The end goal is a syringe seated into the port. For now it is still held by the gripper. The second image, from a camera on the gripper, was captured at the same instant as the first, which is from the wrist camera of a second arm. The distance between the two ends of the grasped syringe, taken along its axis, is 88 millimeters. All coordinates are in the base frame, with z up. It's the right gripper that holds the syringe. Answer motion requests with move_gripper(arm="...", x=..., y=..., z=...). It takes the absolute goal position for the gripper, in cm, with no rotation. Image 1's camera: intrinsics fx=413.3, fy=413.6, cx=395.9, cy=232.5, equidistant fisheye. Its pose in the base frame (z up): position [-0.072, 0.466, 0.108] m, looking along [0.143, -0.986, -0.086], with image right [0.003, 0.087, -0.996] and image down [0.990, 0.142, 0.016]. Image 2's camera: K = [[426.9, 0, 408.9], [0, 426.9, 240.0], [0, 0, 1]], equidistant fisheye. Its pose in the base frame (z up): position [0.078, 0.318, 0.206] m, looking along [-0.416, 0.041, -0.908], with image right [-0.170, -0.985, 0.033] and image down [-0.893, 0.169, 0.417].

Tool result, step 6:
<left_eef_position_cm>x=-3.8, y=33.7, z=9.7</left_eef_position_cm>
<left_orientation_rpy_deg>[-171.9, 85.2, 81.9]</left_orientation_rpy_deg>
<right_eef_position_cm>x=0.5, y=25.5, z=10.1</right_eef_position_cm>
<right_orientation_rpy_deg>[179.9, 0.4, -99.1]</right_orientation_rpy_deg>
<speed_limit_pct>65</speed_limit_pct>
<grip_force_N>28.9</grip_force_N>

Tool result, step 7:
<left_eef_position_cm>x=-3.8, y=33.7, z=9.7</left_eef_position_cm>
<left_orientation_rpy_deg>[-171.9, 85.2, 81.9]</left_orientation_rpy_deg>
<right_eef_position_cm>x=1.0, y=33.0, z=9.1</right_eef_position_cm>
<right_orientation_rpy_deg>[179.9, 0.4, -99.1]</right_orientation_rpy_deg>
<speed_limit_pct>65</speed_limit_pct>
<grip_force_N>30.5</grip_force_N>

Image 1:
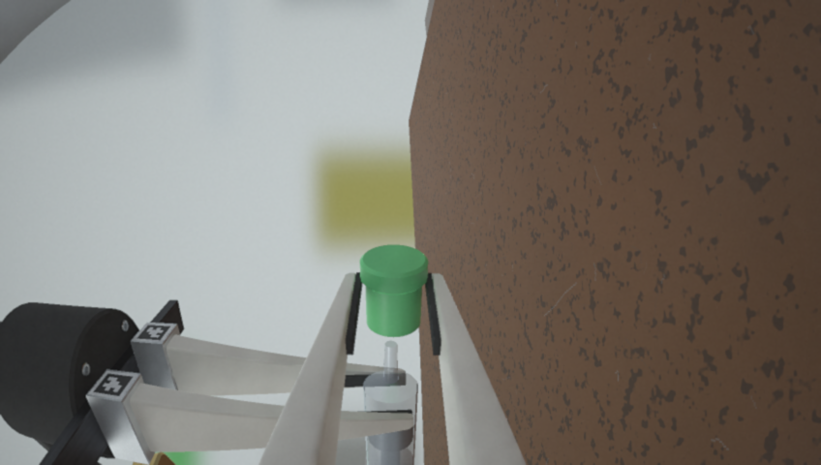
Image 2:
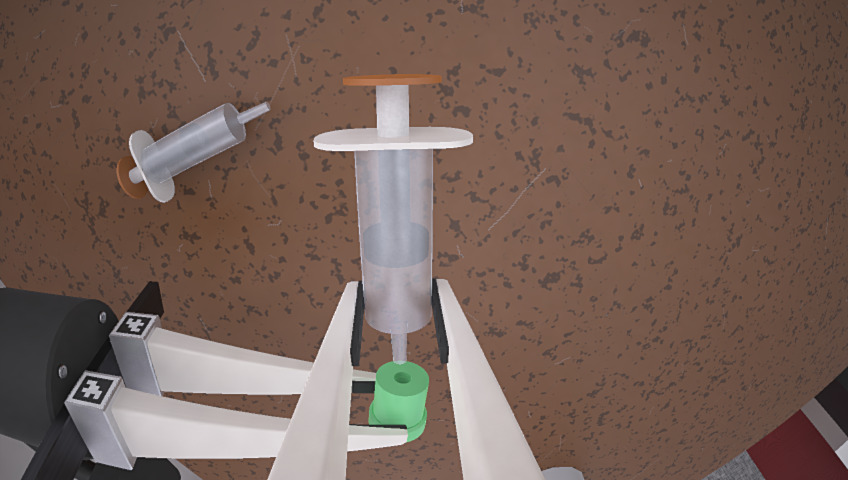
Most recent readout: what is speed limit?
65%

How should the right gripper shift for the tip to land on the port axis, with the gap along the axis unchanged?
move_gripper(arm="right", x=1.0, y=32.8, z=9.0)

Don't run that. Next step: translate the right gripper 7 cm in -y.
move_gripper(arm="right", x=1.0, y=26.0, z=9.1)
